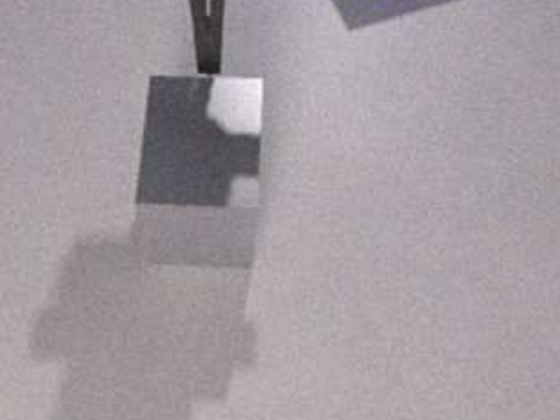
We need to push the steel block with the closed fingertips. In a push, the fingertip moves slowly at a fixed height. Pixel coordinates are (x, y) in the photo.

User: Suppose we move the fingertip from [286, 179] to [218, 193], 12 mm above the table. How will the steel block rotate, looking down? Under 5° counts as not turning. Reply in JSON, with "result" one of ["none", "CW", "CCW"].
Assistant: {"result": "none"}
